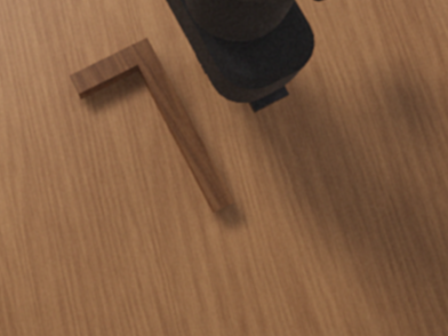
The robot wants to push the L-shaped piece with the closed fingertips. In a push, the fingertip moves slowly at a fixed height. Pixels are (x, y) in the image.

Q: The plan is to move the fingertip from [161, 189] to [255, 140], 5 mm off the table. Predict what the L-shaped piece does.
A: It slides, and turns counterclockwise by about 40° (seen from above).
